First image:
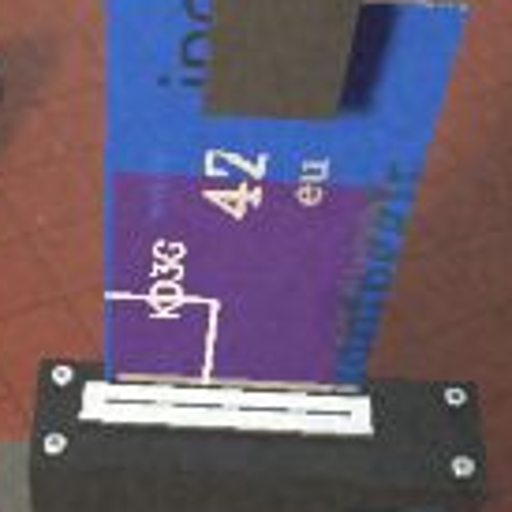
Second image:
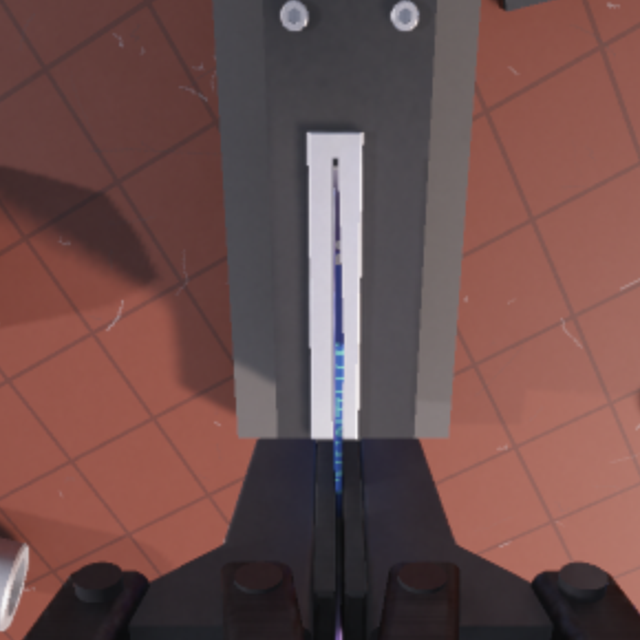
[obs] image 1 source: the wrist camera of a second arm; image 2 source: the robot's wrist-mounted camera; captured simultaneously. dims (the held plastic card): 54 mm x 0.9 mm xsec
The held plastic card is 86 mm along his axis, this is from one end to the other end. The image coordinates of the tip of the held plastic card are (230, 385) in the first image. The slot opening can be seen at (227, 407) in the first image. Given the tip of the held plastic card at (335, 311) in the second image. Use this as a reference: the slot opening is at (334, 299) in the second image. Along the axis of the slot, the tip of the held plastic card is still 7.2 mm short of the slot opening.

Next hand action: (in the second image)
It's lined up and straight, so guide it straight in.
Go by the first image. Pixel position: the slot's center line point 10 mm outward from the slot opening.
(231, 375)
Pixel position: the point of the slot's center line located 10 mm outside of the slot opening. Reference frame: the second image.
(335, 316)
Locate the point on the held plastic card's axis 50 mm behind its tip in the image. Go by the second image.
(337, 424)
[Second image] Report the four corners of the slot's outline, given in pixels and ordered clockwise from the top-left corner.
(331, 163), (338, 163), (337, 416), (331, 416)
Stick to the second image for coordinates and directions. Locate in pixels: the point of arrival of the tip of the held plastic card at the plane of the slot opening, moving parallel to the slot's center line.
(335, 298)
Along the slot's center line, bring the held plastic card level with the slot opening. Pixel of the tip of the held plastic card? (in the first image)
(227, 407)
